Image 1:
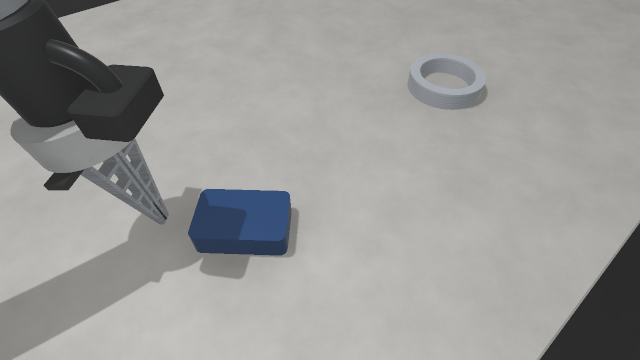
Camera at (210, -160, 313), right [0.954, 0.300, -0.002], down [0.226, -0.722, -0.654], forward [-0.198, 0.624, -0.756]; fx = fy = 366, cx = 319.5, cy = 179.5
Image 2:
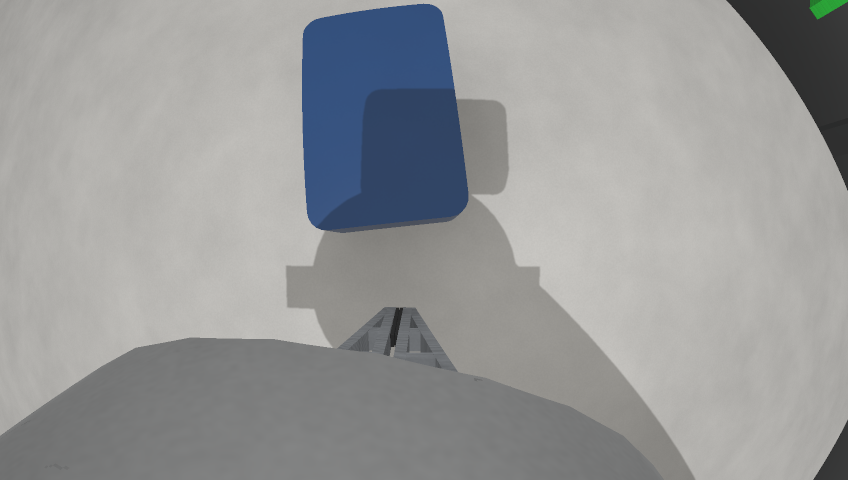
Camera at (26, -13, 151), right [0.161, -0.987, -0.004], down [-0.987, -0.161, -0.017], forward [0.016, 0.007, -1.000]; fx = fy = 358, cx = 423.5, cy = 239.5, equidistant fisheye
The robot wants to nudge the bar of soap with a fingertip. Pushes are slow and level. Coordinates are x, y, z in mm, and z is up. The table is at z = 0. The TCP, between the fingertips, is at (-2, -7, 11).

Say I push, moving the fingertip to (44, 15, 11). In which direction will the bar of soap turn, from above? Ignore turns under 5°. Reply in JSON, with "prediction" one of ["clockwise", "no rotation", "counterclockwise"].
{"prediction": "clockwise"}
